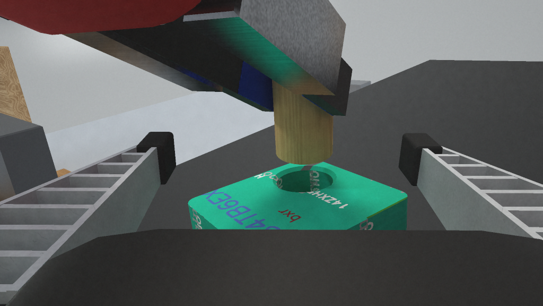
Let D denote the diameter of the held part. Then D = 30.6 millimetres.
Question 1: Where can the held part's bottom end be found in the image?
(304, 151)
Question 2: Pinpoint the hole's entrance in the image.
(304, 178)
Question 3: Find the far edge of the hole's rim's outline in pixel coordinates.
(303, 167)
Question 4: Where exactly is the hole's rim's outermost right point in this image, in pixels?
(332, 176)
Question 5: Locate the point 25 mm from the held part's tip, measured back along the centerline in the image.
(303, 107)
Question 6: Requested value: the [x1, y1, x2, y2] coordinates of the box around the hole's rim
[276, 167, 332, 190]
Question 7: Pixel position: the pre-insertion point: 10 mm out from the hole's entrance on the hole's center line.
(303, 161)
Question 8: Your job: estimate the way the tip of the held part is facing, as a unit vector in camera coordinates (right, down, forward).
[0.05, 0.89, 0.44]
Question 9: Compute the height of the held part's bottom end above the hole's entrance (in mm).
15 mm
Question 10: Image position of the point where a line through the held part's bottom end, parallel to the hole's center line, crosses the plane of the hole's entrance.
(305, 176)
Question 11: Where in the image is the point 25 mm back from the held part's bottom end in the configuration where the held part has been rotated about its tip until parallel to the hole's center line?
(301, 106)
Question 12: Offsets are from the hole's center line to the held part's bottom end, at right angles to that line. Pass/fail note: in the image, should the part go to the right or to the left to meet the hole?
To the left
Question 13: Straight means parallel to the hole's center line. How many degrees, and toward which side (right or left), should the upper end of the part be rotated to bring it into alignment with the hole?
2° to the left
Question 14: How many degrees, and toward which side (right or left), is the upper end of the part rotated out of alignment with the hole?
2° to the right
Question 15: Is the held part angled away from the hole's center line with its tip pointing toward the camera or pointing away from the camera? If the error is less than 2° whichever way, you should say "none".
Away
